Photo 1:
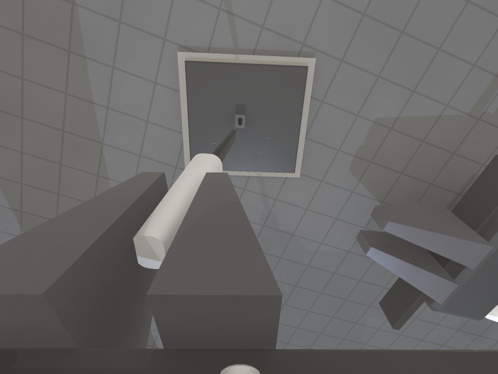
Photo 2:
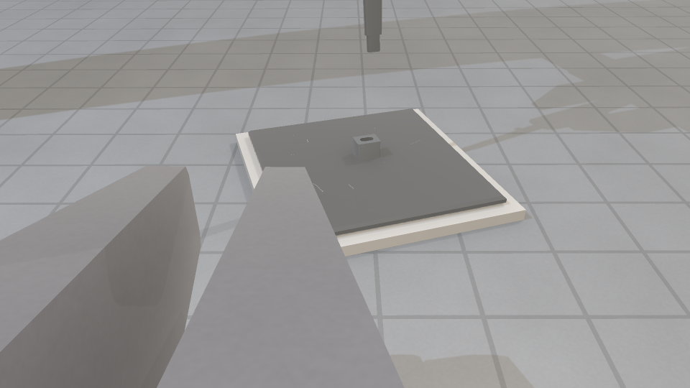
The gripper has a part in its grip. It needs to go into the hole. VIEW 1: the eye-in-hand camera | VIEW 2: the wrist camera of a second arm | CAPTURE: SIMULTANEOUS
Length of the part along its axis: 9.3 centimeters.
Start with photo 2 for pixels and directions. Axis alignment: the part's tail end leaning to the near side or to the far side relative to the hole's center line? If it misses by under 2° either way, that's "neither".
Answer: Far side

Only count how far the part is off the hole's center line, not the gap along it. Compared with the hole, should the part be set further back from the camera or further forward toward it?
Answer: Further forward

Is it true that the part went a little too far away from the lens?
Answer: Yes

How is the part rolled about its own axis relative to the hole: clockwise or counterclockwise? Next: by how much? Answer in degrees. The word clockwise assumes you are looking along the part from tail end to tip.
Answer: Hard to tell from this view: somewhere between 11° clockwise and 22° counterclockwise. I'd look again from closer, or from another side.

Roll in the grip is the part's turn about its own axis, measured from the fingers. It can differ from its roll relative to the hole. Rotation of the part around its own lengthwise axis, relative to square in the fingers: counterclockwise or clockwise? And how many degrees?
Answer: Hard to tell from this view: probably between 16° clockwise and 16° counterclockwise. I'd look again from closer, or from another side.

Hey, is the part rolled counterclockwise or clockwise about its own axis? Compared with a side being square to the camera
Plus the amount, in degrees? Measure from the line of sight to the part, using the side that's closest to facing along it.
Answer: Can't tell exactly from this view: probably between 8° counterclockwise and 42° counterclockwise. I'd look again from closer, or from another side.
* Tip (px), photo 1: (235, 132)
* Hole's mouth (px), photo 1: (240, 121)
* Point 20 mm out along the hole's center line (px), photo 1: (239, 131)
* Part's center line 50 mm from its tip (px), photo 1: (207, 172)
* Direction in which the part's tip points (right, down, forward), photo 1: [0.16, -0.44, 0.88]
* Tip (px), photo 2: (373, 51)
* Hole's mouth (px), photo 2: (366, 139)
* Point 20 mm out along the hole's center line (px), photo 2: (367, 81)
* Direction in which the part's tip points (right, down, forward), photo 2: [0.04, 0.92, 0.40]
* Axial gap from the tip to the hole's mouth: 28.8 mm
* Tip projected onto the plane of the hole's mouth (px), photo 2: (371, 136)
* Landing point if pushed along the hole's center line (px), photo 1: (237, 117)

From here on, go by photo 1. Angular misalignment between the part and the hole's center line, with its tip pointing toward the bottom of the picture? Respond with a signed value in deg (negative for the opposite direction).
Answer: 1
